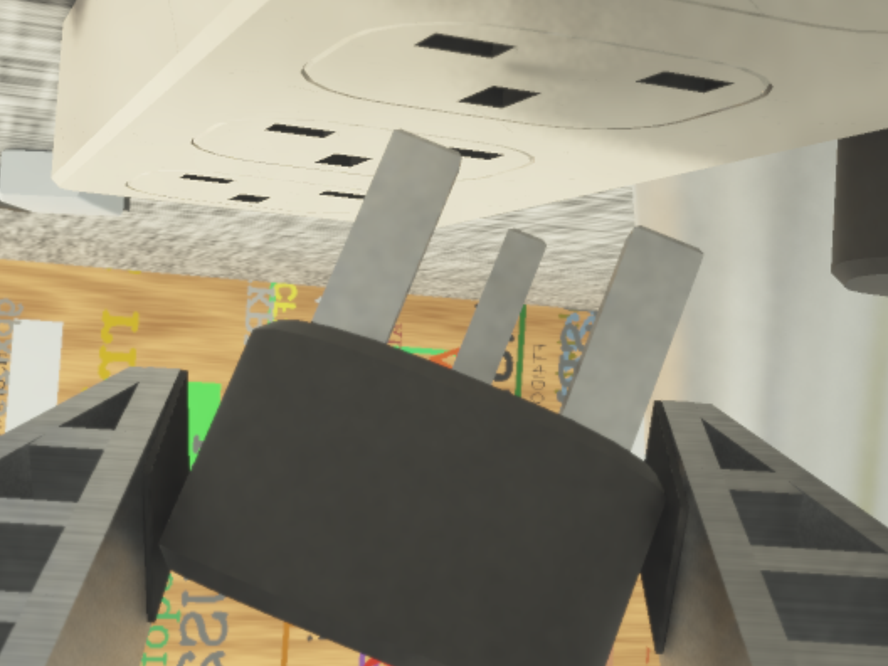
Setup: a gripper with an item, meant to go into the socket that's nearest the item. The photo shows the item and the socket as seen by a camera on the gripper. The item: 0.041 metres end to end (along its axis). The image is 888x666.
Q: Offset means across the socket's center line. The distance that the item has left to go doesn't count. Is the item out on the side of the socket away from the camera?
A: No

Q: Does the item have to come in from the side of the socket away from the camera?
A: No

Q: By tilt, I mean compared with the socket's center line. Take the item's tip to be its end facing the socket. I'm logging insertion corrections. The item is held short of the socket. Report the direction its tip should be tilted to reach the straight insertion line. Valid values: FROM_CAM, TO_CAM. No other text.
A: TO_CAM

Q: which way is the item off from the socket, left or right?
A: right

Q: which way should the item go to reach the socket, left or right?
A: left

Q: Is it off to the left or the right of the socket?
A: right

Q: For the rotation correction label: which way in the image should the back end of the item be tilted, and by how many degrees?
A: Right, 18°

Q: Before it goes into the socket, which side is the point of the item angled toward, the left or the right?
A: It's angled toward the right.

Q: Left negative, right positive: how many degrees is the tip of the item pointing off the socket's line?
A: 18°
